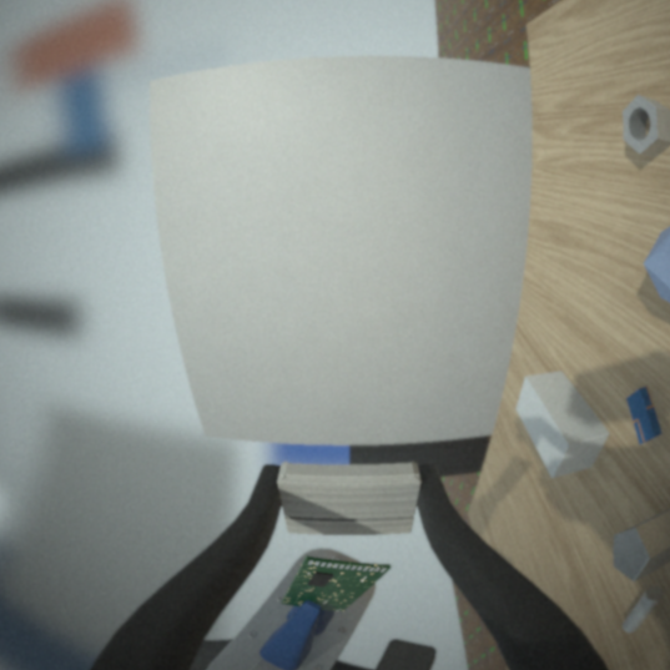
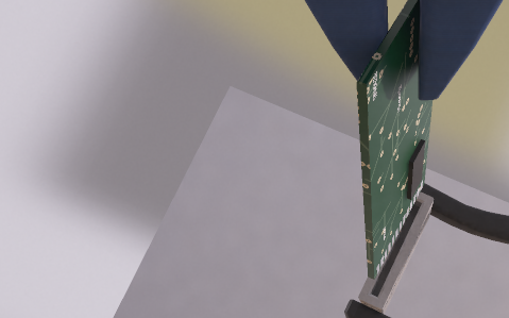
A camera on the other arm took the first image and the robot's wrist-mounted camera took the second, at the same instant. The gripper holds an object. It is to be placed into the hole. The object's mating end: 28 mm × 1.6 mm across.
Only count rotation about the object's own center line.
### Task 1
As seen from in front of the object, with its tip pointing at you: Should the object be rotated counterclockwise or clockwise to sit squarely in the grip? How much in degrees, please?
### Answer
Clockwise, 25 degrees
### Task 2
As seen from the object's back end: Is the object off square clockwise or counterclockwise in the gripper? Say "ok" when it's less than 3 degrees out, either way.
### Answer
Clockwise
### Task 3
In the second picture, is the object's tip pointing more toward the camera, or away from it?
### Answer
Away
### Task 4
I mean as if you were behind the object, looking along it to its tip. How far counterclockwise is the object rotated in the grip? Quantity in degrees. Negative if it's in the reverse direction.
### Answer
-25
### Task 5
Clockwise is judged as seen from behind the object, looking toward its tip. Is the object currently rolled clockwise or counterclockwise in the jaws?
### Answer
Clockwise
